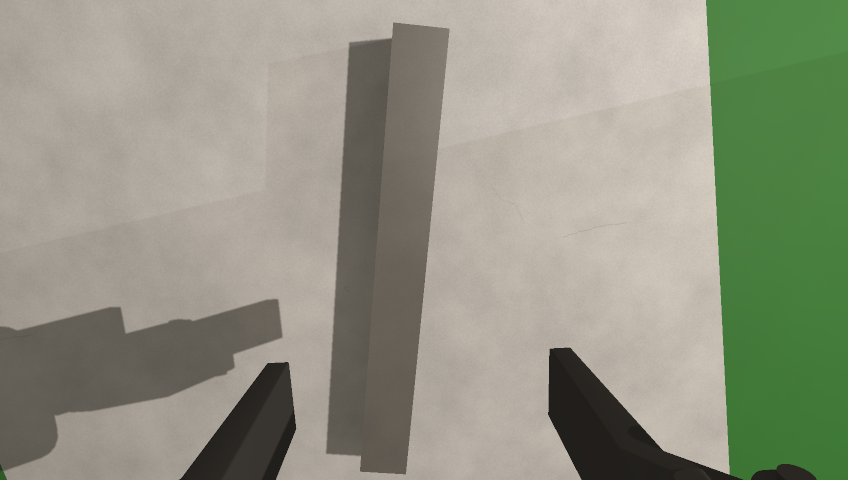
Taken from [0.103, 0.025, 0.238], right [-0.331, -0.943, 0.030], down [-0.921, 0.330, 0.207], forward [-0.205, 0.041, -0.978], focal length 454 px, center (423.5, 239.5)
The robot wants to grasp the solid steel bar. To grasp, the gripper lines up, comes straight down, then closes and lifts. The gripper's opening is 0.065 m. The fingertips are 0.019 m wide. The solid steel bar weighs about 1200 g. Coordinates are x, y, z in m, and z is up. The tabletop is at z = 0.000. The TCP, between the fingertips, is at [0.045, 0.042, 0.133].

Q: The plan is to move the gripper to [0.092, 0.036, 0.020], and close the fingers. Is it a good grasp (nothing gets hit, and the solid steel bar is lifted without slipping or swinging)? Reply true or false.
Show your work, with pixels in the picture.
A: Open fingertips: [326, 176] and [463, 170]
Their height above the table: 0.020 m
Way in: clear.
The fingers overlap it by 0.009 m from their tips.
Width at the pads: 0.026 m
Once gripped, the pads press on it about 5° from head-on.
Weight: about 1200 g
Center of mass: [400, 264], 0.047 m horizontally from the middle of where it's gripped
That's more twist than the pads can resist.
Answer: false

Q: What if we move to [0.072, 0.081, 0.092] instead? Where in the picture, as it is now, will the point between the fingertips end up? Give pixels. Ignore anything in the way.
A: [280, 290]

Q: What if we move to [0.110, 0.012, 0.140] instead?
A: [455, 89]

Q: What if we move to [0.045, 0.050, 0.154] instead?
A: [391, 453]
